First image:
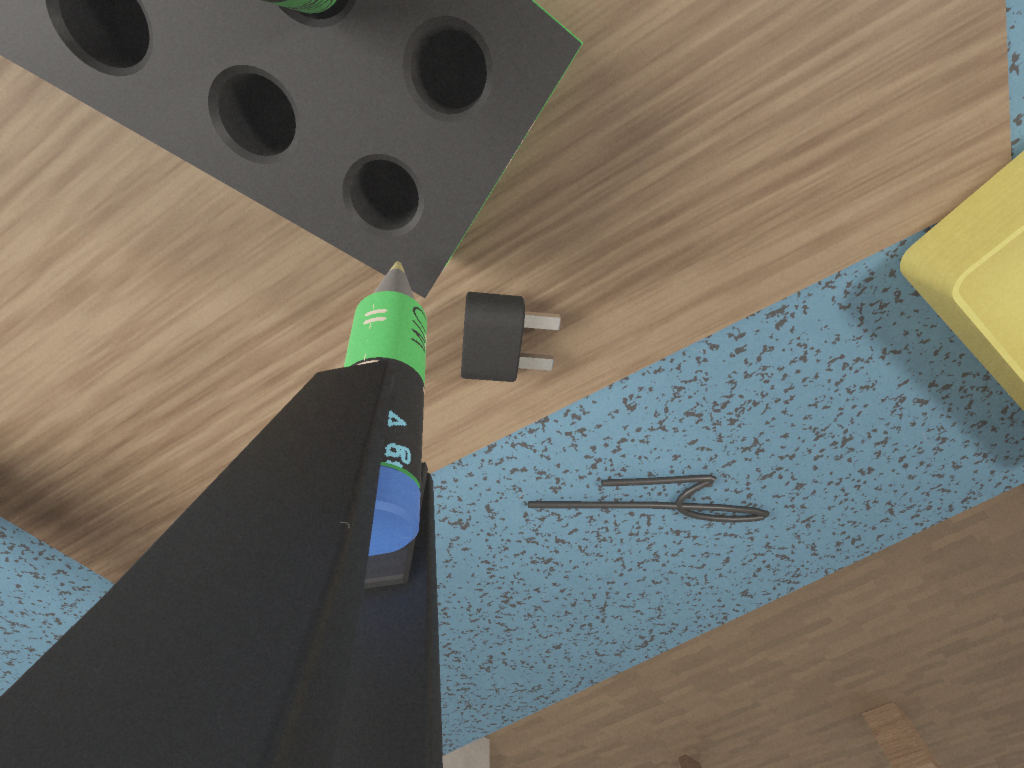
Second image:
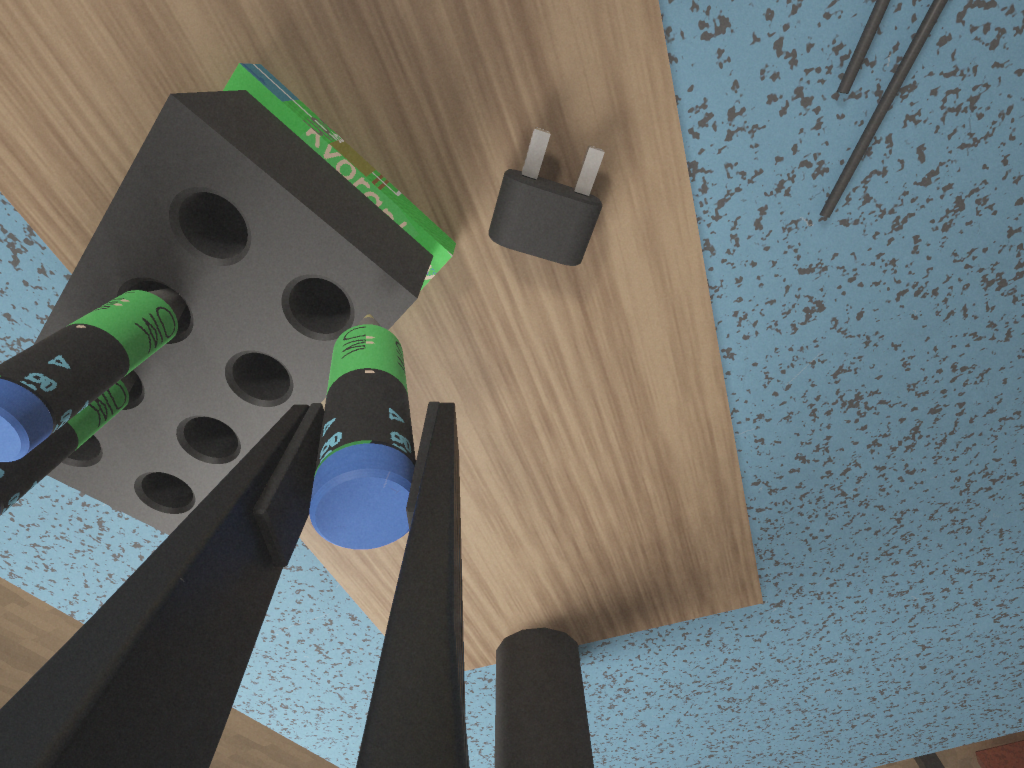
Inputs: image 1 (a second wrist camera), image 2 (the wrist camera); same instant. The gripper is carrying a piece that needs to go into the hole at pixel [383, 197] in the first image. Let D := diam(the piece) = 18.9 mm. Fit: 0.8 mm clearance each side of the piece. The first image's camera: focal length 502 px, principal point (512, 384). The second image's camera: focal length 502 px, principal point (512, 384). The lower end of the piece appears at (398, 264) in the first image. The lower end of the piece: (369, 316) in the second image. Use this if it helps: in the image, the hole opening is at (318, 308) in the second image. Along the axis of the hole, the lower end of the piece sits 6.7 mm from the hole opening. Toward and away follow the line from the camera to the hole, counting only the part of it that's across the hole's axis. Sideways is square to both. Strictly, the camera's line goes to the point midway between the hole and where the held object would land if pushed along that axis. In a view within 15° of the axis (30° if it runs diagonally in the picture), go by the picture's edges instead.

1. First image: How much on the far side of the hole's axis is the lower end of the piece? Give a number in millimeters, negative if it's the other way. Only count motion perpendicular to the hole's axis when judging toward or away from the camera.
13.1

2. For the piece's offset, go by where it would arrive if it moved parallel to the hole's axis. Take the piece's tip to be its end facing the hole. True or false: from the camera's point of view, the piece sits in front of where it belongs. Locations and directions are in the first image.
False

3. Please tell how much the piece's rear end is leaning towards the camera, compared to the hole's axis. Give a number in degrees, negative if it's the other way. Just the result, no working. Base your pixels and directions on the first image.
-8

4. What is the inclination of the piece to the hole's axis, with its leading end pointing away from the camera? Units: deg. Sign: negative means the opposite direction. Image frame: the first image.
-8

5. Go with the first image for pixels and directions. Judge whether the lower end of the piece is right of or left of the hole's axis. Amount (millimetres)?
right, 13.2 mm

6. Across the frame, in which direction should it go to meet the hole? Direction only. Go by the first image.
left

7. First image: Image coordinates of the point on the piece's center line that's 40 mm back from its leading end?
(388, 348)

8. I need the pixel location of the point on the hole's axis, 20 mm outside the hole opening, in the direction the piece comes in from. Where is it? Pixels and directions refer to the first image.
(370, 214)

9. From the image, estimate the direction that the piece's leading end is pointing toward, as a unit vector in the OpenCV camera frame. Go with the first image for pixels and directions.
[-0.10, -0.70, 0.71]

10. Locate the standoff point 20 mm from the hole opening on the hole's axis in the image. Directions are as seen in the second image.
(297, 334)

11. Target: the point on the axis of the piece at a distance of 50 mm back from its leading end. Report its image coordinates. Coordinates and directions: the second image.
(368, 394)

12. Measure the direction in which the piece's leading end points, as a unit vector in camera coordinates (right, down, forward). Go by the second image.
[-0.23, -0.49, 0.84]

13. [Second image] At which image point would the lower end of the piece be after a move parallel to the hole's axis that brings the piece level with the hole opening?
(373, 308)

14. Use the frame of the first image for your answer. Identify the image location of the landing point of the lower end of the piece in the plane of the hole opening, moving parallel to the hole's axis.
(401, 257)

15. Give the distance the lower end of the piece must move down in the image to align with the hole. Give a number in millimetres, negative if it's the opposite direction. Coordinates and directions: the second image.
-0.2
